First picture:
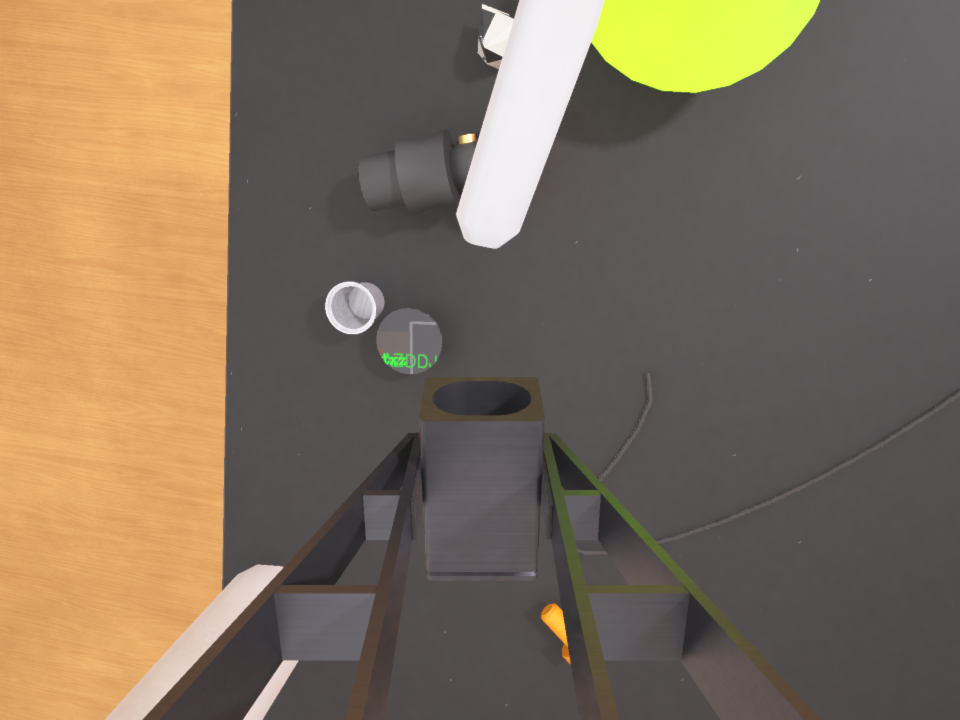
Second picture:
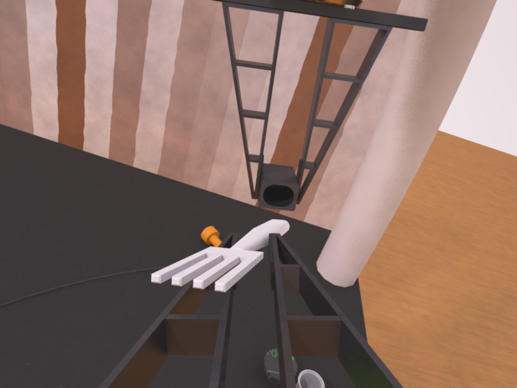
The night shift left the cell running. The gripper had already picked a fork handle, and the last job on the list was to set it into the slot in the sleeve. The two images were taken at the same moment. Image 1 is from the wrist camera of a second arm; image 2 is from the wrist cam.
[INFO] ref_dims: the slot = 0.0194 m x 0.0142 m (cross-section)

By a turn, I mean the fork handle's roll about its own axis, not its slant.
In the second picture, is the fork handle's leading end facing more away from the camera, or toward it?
away
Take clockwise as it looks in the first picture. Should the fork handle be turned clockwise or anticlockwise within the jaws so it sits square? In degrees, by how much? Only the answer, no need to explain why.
2° anticlockwise
